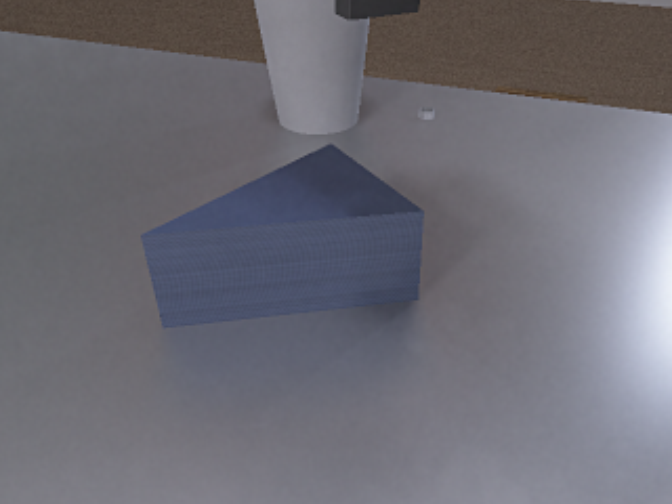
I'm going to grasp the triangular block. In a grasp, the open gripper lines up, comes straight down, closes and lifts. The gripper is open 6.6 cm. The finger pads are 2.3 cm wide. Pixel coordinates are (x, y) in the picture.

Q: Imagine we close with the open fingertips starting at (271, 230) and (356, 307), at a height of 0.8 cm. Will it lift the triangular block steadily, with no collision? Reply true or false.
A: true
